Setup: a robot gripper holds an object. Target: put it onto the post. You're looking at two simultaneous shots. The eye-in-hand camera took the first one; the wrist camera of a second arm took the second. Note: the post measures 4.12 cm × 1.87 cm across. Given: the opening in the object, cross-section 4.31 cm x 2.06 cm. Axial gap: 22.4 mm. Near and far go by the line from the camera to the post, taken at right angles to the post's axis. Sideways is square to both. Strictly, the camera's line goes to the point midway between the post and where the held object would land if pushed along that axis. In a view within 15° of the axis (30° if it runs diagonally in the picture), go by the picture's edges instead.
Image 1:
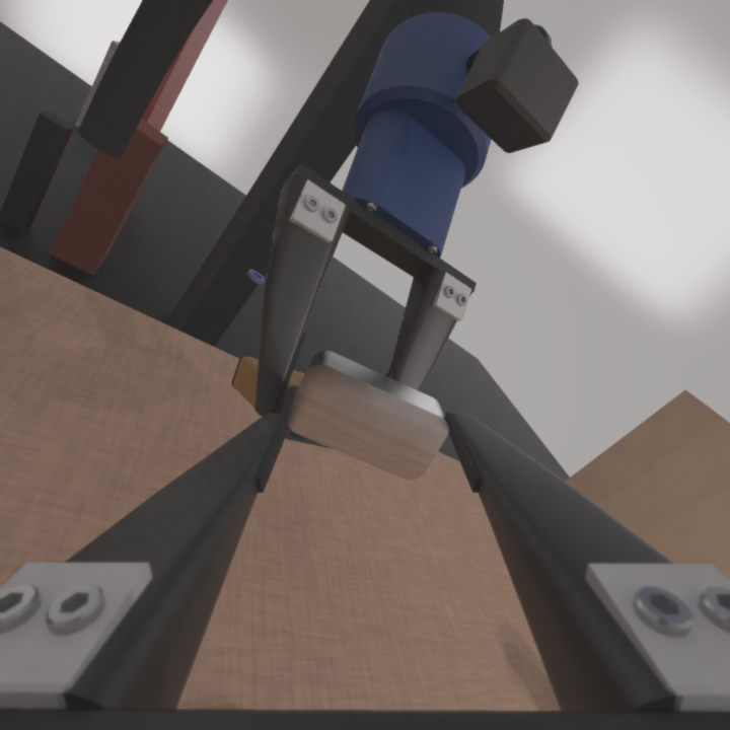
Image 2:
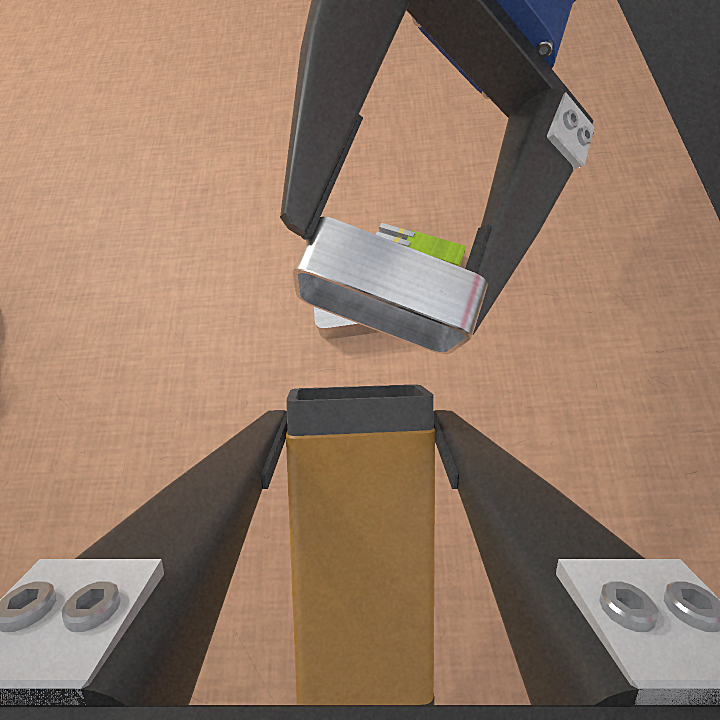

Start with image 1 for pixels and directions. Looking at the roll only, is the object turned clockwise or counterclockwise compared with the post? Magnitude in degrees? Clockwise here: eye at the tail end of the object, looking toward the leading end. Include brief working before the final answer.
Across its leading end, its midline runs from (303, 376) to (429, 432)
Matched to the post, that would run from (302, 379) to (430, 429)
So it's rolled about 3° clockwise
So: 3° clockwise
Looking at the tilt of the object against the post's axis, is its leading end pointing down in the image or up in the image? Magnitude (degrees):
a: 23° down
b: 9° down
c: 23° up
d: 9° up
c
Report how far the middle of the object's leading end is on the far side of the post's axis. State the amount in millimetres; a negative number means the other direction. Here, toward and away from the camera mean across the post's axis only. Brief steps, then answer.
Image 1: leading end at (367, 405), post at (338, 425)
Image 2: leading end at (377, 316), post at (358, 392)
Let g be the gap along the axis, d the offset away from image 1's camera, and s the offset downward in image 1
s ≈ -11.4 mm
In image 1 it looks 4.3 mm out along the axis: 0.49 g + 0.87 d + 0.06 s = 4.3
In image 2 it looks 19.5 mm out along the axis: 0.98 g + 0.03 d + 0.2 s = 19.5
Solving: g = 22.4 mm, d = -6.9 mm
So: -6.9
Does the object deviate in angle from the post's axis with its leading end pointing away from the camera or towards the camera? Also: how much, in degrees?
19° away
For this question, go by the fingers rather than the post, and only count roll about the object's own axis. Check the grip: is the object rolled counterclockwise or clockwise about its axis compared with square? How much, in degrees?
26° clockwise
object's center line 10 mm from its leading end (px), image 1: (367, 418)
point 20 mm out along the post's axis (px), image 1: (362, 441)
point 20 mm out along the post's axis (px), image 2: (357, 324)
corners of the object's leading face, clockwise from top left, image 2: (290, 264), (478, 335), (446, 357), (296, 300)
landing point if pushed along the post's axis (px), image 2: (378, 401)
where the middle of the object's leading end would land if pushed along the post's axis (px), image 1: (339, 391)
